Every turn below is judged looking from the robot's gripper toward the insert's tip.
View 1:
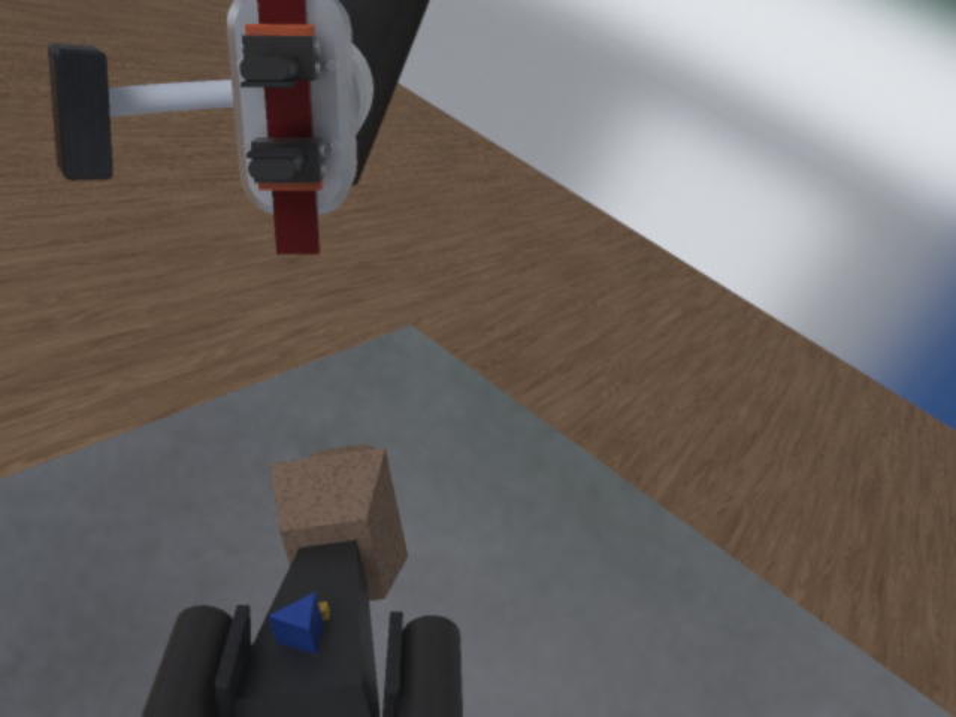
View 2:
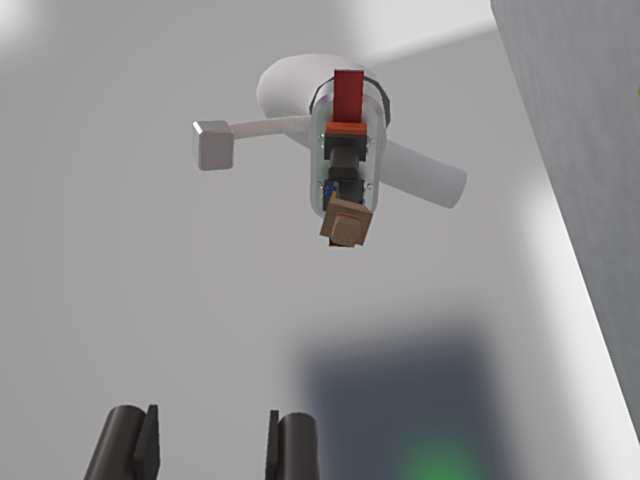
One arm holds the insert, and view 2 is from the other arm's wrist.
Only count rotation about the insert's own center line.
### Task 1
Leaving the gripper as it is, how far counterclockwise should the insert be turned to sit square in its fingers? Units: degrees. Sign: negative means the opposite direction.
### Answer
-13

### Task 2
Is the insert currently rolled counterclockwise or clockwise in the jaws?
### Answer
Counterclockwise
